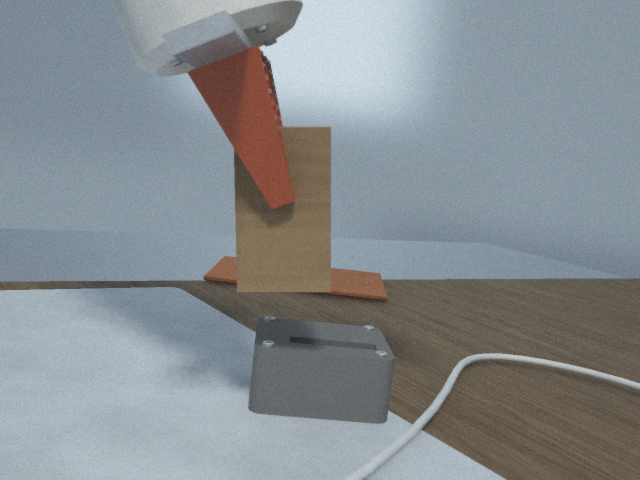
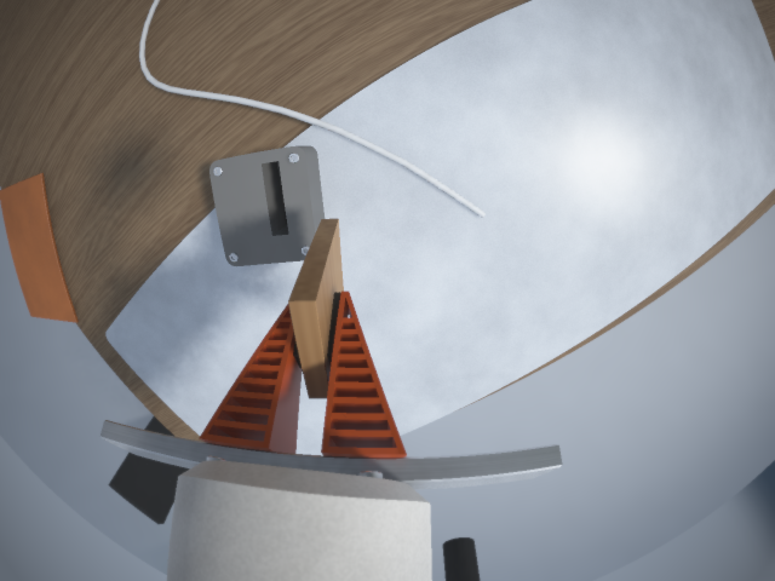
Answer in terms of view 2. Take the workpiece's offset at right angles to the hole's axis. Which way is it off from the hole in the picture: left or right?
Right
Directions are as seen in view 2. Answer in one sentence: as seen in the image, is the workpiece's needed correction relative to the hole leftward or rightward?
Its needed correction is leftward.
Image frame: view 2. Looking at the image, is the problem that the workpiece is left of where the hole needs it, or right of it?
It's right of it.
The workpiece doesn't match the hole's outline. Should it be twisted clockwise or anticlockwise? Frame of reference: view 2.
anticlockwise
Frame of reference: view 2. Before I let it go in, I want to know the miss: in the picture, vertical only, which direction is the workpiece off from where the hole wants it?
Down
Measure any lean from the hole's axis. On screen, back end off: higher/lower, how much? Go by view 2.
Lower, 6°
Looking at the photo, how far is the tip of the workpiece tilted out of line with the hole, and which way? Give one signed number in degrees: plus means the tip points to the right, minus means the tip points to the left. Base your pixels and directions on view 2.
-3°
